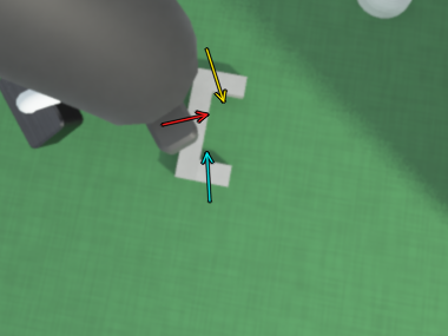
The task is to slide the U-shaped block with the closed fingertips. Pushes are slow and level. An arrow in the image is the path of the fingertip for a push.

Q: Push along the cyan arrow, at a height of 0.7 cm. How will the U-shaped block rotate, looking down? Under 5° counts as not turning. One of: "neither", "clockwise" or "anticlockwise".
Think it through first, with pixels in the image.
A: The push goes from (209, 201) to (206, 153).
In the image, it goes mostly up.
The center of mass is at (205, 125).
The push's line passes through the center of mass.
Pushing up, through the center of mass, slides it with almost no turn.
Answer: neither
